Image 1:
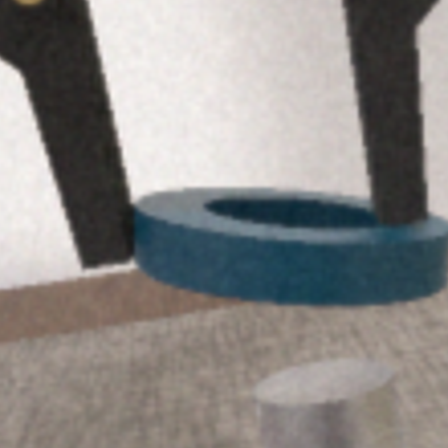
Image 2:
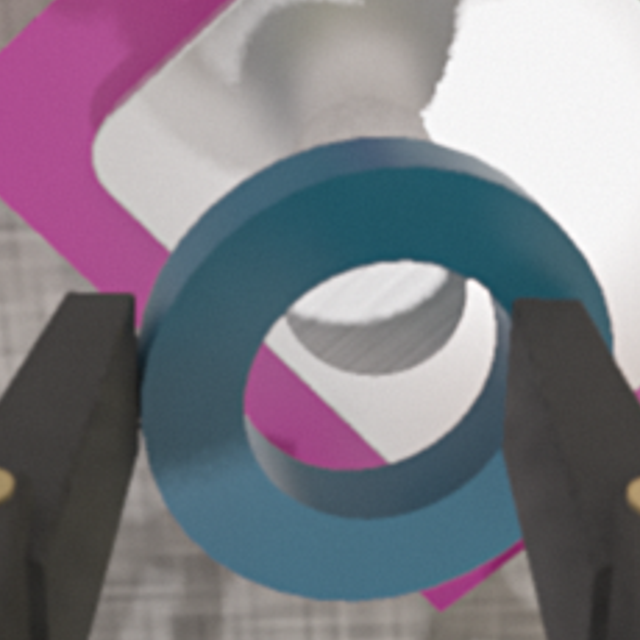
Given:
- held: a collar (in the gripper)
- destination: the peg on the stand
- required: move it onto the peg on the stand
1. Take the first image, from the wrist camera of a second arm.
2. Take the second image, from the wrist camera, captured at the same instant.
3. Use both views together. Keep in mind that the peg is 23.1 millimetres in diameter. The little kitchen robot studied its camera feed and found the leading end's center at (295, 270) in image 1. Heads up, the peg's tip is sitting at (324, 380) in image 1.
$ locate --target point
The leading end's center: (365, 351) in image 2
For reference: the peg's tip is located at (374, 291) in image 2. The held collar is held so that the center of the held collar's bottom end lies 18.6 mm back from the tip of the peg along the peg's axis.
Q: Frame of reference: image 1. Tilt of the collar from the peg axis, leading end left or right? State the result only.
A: Left
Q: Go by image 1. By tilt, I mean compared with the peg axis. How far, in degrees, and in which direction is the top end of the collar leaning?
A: 12.1° to the right
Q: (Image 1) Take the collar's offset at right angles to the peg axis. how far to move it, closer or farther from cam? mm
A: closer, 2 mm
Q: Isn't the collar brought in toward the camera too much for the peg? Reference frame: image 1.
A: No
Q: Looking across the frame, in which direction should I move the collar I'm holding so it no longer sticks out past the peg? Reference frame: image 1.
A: To the right.
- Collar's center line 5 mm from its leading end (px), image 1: (296, 239)
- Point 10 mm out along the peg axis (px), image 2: (377, 329)
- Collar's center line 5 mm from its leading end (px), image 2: (376, 374)
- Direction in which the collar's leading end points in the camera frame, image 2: [-0.21, -0.30, 0.93]
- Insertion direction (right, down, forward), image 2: [0.00, -0.29, 0.96]
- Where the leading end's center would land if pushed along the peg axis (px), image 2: (362, 279)
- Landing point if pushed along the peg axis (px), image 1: (314, 379)
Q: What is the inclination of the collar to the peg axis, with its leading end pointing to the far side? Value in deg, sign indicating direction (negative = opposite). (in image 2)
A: -1.7
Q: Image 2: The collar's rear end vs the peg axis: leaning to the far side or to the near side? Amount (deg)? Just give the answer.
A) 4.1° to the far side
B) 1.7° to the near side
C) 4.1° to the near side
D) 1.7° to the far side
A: D
